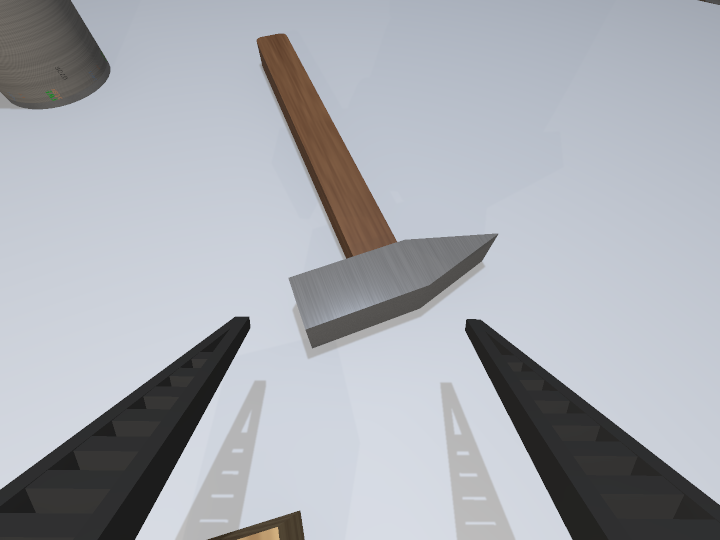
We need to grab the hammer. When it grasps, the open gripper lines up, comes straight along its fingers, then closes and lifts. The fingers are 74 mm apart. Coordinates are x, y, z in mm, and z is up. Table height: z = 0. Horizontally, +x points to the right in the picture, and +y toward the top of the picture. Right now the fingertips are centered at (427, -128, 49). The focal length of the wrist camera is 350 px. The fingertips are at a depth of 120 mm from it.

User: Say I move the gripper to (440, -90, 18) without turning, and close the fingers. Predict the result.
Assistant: A finger hits the hammer on the way in.

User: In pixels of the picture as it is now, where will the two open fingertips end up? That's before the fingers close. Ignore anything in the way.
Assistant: (307, 270) and (463, 272)

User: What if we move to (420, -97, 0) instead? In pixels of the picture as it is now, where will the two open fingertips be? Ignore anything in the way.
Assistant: (271, 299) and (417, 300)

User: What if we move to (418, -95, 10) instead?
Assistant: (262, 286) and (414, 288)
